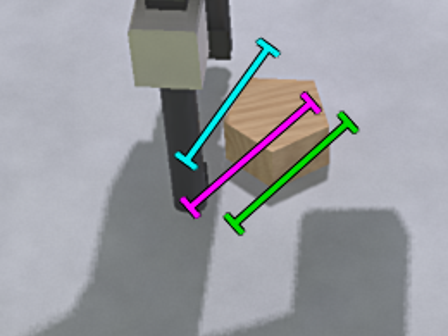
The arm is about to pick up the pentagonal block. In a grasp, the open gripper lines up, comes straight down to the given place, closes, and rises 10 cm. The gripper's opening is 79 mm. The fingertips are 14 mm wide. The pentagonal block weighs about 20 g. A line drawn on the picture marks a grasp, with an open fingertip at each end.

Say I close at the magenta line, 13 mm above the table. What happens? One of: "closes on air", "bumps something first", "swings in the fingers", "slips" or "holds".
bumps something first
